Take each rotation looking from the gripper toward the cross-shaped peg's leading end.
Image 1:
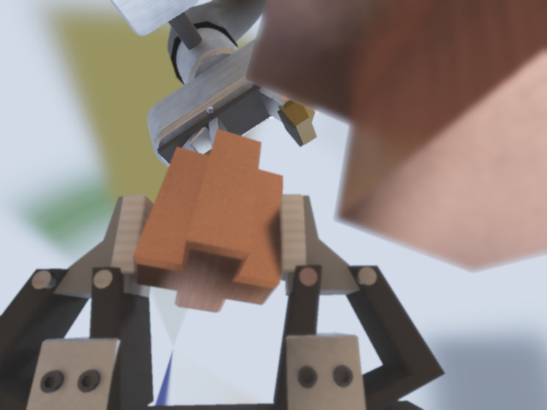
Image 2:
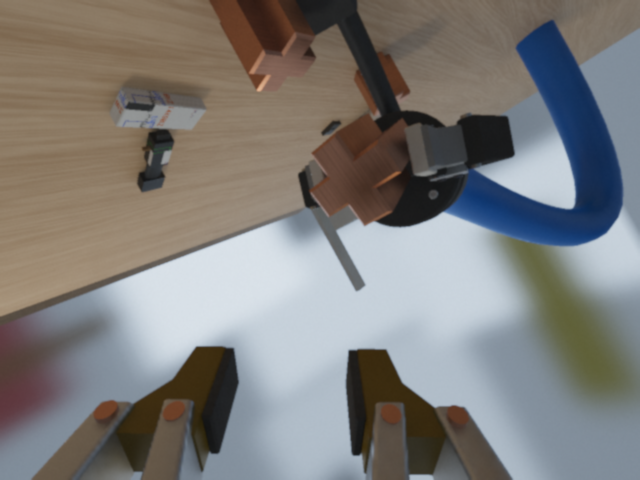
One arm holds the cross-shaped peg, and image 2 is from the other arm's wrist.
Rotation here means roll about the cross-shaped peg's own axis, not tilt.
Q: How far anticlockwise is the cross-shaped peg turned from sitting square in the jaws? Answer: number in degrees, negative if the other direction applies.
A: -18

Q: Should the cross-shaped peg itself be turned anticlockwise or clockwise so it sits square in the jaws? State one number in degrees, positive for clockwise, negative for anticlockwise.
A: -18
